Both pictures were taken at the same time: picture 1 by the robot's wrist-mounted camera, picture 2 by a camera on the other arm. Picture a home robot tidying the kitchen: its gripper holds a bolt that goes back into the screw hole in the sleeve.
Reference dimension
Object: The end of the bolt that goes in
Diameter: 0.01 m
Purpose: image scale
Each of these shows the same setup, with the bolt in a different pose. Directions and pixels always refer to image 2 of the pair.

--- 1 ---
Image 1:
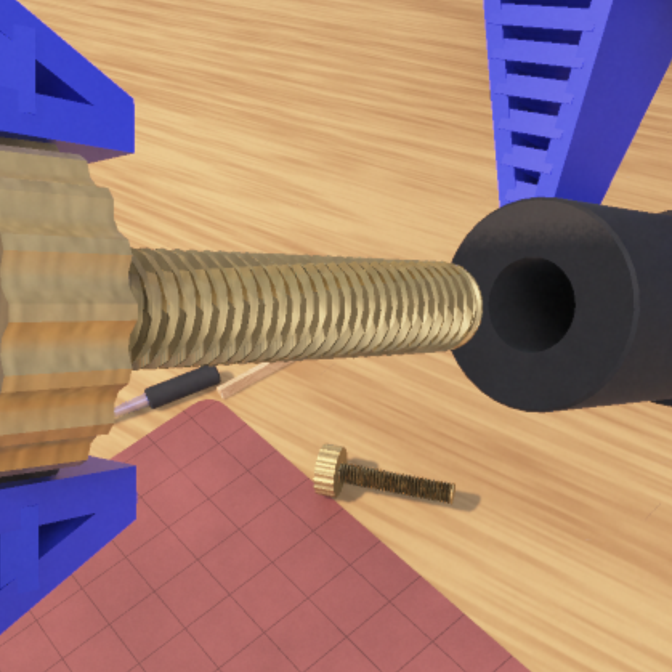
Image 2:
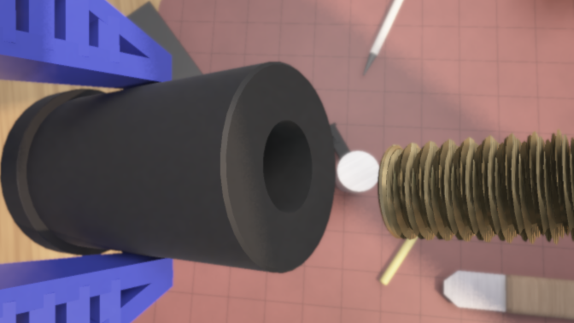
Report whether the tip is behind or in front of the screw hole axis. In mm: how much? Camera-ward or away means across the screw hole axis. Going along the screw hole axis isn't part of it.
Behind, 1.3 mm

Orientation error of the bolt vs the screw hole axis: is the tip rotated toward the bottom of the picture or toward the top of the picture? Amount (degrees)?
Down, 2 deg

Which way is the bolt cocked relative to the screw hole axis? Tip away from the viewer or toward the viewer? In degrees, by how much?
0 deg

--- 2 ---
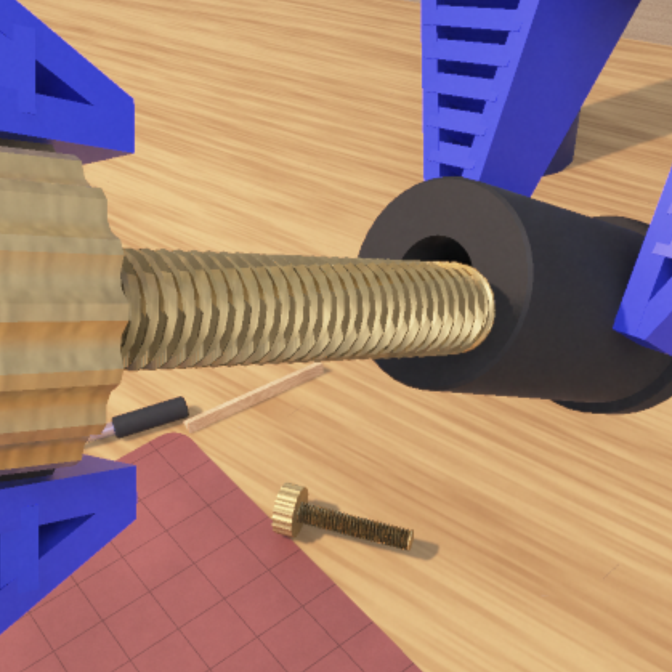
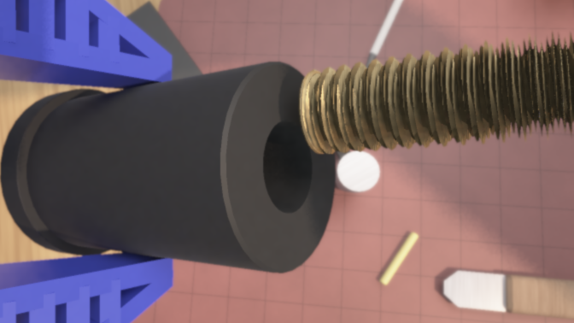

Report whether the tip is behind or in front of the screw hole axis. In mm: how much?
Behind, 1.9 mm

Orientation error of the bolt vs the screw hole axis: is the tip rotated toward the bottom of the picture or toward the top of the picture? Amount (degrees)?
Down, 1 deg

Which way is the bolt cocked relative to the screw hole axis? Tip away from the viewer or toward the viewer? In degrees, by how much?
Toward, 6 deg

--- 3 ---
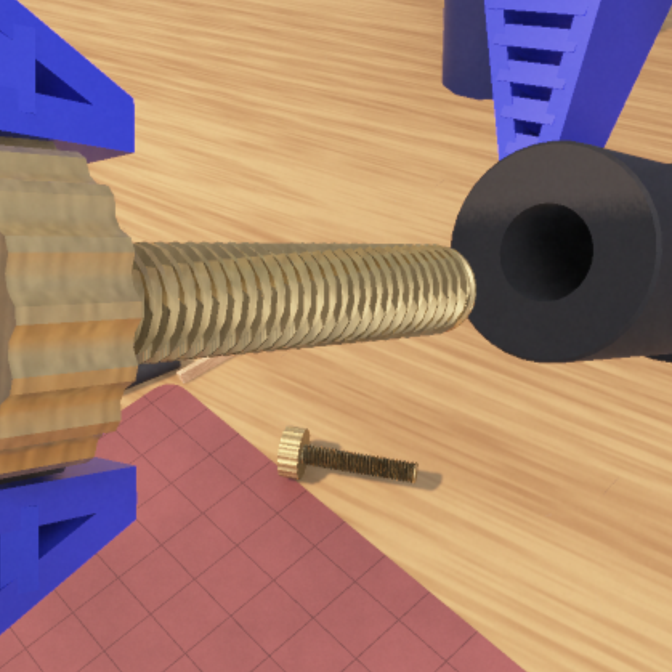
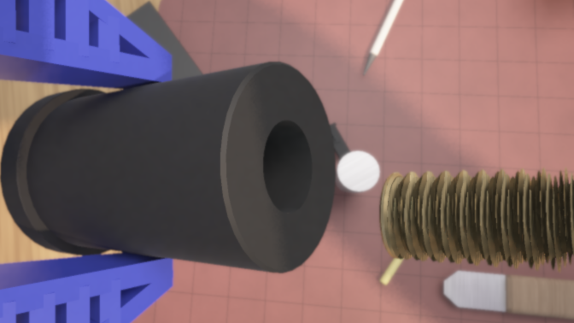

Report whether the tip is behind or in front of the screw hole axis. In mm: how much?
Behind, 6.3 mm

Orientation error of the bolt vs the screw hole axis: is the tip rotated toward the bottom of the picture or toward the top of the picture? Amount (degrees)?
Down, 1 deg

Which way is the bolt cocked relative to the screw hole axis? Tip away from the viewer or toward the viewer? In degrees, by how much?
Toward, 2 deg

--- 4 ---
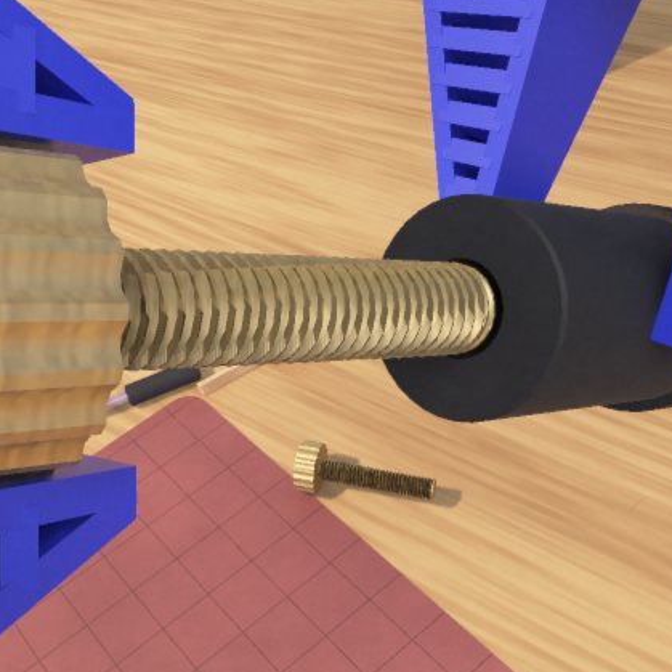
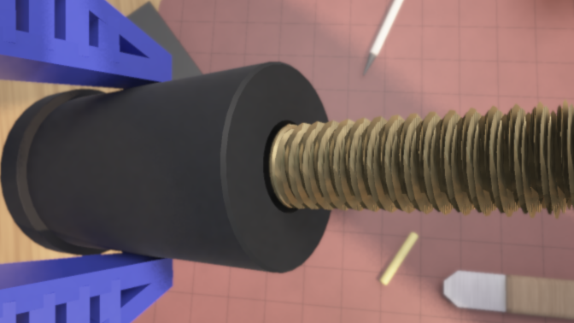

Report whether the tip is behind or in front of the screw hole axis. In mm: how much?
0.0 mm

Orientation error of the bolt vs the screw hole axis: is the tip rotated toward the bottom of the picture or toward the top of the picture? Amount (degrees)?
0 deg

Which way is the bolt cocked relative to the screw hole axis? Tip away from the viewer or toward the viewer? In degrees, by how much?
0 deg
